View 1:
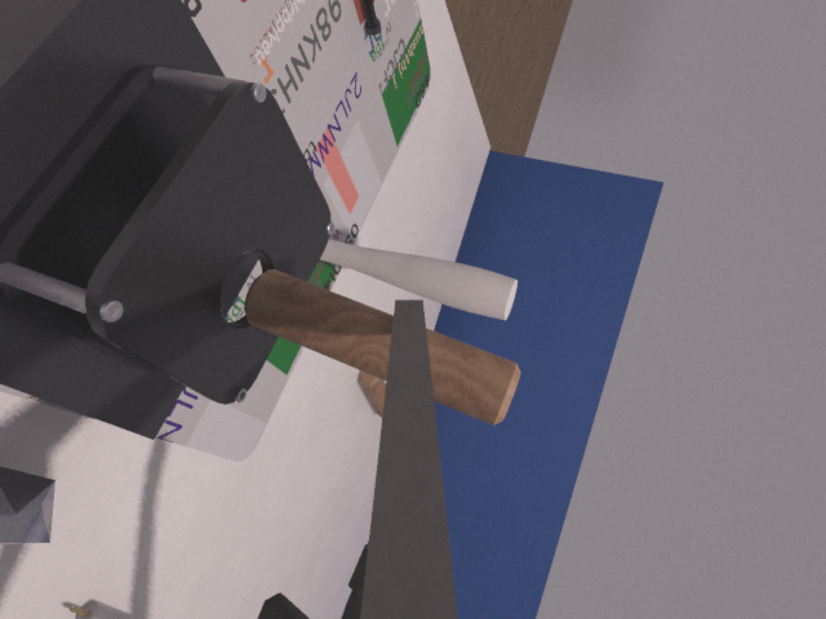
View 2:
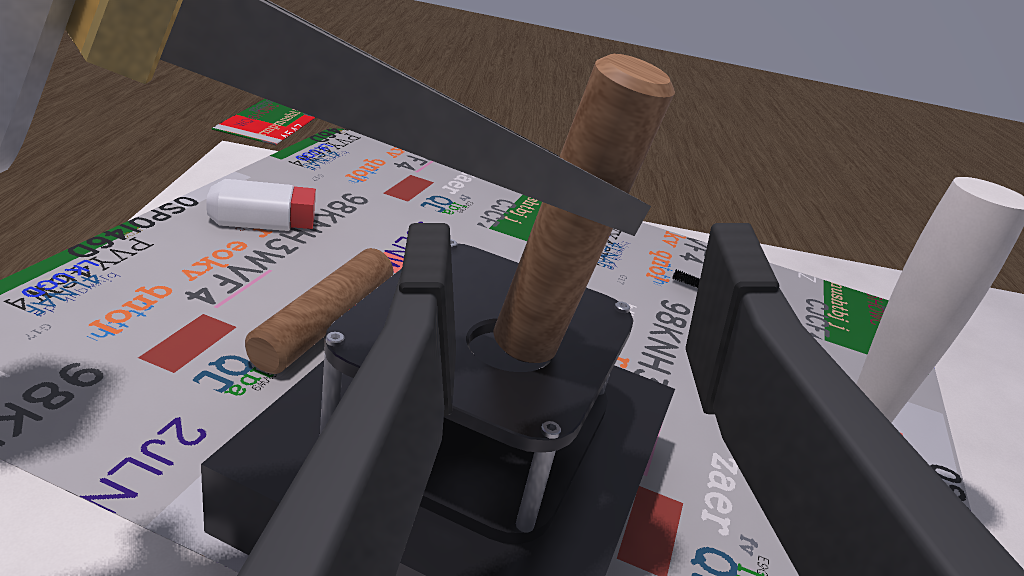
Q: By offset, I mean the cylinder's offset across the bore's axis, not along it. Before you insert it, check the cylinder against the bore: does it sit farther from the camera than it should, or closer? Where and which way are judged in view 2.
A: Closer
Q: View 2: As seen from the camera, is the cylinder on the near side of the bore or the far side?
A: near
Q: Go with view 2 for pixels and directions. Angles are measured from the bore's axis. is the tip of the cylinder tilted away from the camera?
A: yes
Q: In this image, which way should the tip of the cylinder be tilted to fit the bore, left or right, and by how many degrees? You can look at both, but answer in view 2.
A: Right, 8 degrees
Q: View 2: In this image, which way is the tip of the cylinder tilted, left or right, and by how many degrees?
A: Left, 8 degrees
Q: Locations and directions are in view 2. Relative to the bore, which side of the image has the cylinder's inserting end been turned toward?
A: Left
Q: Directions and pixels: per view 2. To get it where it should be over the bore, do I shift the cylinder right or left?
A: left
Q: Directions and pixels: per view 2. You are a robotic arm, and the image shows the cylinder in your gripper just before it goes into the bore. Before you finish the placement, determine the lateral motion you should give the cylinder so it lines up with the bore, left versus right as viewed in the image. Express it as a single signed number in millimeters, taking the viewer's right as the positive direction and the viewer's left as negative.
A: -4 mm
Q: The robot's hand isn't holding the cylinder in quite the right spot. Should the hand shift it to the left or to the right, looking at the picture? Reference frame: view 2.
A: It should shift it to the left.
